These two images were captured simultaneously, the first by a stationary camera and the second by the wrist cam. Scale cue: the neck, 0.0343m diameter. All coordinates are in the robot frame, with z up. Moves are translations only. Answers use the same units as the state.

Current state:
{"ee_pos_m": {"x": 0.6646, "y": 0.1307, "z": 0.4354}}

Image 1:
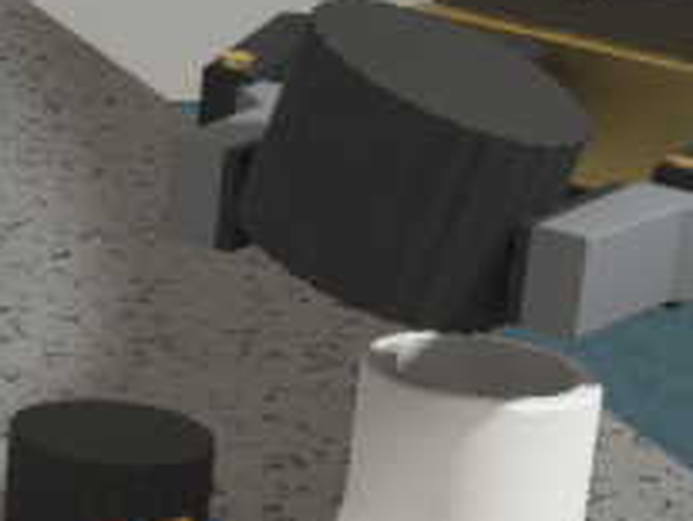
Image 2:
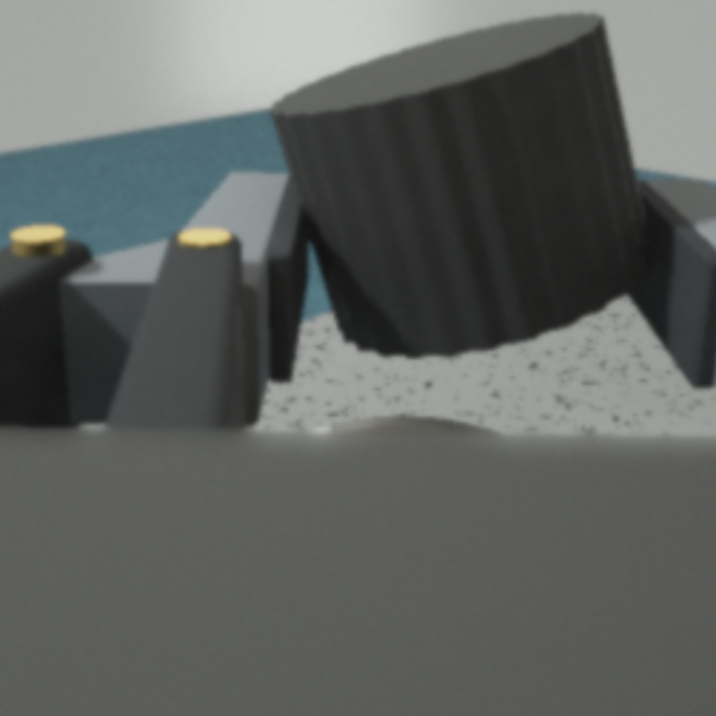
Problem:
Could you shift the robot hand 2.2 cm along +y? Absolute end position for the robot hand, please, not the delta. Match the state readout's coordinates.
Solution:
{"x": 0.6646, "y": 0.1527, "z": 0.4354}
